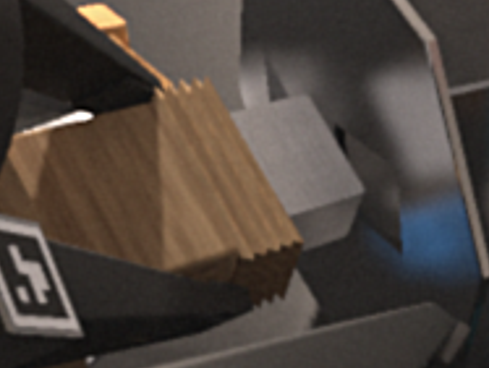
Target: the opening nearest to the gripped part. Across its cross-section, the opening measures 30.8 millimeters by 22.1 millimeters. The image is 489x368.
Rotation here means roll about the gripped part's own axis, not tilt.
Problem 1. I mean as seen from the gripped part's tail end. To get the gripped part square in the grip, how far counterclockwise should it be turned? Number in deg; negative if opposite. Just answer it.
-11.8
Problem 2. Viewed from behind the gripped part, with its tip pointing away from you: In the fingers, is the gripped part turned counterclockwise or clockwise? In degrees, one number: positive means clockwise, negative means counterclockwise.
-11.8
